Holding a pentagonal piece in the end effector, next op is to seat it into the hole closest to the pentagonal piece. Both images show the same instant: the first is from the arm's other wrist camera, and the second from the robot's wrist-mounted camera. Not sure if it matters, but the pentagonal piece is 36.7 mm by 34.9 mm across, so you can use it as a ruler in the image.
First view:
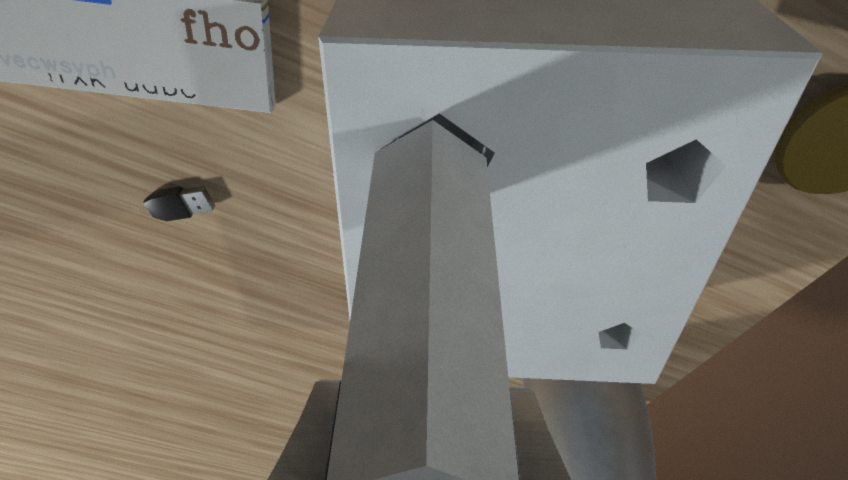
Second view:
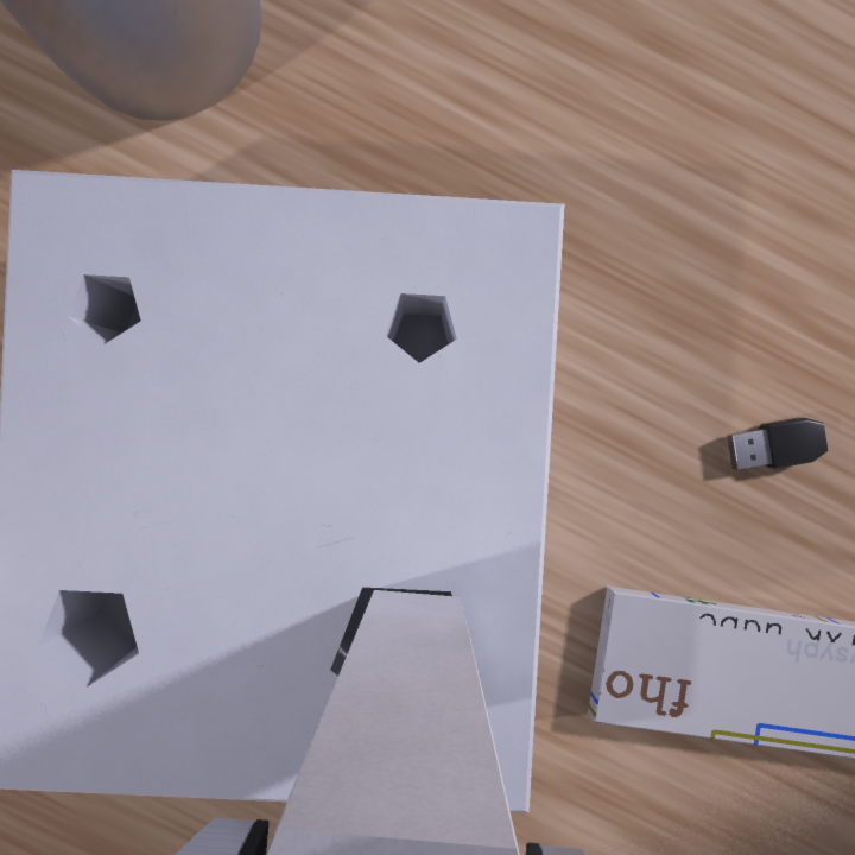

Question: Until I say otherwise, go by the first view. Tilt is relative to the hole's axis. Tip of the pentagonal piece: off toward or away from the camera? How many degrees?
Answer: Toward, 3°
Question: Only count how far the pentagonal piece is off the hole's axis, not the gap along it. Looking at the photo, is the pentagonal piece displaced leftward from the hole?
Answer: Yes
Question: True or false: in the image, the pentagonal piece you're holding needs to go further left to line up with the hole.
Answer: False
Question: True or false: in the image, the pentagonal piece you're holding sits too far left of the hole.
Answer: True
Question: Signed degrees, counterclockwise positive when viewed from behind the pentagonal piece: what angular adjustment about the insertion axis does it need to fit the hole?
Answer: +2
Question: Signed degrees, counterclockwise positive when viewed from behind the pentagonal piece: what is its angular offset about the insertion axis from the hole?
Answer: -2
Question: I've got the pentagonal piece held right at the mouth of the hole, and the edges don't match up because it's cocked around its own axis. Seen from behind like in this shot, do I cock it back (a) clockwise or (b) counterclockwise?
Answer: b
